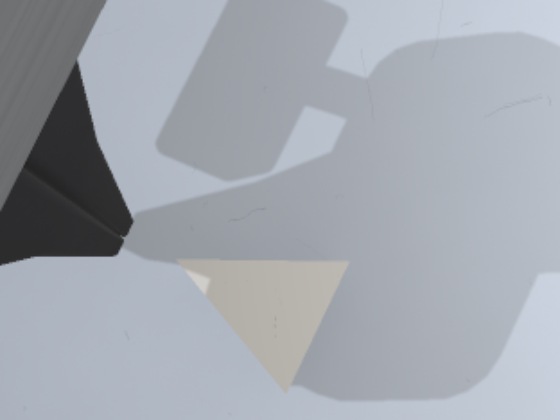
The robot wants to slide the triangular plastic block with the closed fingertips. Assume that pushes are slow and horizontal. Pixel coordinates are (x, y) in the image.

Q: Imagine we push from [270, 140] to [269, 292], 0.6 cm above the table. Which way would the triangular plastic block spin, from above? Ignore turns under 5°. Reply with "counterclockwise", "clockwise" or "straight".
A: straight
